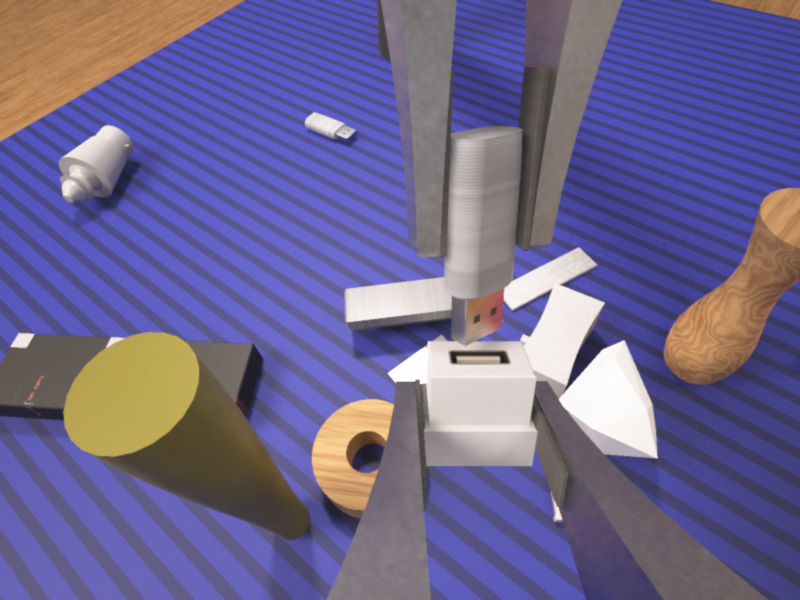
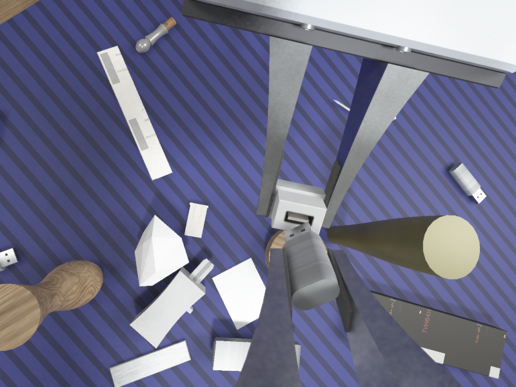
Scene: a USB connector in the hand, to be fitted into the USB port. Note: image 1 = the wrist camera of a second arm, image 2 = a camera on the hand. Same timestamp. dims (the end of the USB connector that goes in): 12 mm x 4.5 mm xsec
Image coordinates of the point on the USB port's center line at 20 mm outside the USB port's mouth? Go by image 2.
[303, 241]
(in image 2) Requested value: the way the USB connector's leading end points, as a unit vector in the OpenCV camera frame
[-0.02, -0.36, 0.93]
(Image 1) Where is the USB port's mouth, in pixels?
[479, 357]
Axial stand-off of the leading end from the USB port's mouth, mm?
3.7 mm
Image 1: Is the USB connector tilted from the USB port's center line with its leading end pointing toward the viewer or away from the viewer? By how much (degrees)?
1.4 deg away
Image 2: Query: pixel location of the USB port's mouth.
[298, 218]
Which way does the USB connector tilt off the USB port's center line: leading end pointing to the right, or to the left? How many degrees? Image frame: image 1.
1.9 deg right
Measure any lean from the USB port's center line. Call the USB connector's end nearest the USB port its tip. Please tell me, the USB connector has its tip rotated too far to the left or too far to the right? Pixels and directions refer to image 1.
Too far to the right.
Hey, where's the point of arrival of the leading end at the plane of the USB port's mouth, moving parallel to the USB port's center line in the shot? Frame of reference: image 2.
[297, 226]
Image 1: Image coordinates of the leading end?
[476, 333]
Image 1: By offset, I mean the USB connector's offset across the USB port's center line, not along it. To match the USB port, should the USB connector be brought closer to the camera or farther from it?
Closer
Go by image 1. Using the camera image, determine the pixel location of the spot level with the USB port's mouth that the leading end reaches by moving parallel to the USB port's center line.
[475, 347]
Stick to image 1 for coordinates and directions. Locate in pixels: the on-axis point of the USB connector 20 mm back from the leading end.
[480, 250]
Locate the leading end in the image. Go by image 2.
[297, 230]
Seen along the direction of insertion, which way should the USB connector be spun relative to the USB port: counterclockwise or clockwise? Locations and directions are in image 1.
It should be spun clockwise.
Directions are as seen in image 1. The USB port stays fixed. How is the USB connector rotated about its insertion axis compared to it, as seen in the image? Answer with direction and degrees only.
counterclockwise 38.6 degrees
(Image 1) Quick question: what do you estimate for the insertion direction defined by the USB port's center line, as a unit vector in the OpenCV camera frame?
[0.00, 0.89, 0.45]
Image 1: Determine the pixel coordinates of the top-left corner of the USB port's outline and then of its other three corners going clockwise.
[449, 351], [505, 351], [509, 363], [451, 363]
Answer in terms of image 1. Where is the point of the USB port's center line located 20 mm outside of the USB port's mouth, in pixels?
[486, 274]
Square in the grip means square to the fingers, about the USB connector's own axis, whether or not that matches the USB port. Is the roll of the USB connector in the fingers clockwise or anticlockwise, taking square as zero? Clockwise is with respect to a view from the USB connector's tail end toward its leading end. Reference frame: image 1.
Anticlockwise
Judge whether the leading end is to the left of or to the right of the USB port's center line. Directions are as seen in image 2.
Left
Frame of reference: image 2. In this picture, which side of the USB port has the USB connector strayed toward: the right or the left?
It has strayed toward the left.
